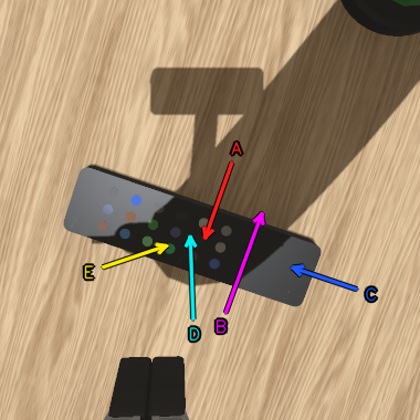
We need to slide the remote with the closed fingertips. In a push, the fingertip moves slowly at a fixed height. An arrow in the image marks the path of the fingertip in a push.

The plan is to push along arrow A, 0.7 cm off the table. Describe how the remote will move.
It slides, and turns clockwise by about 10° (seen from above).
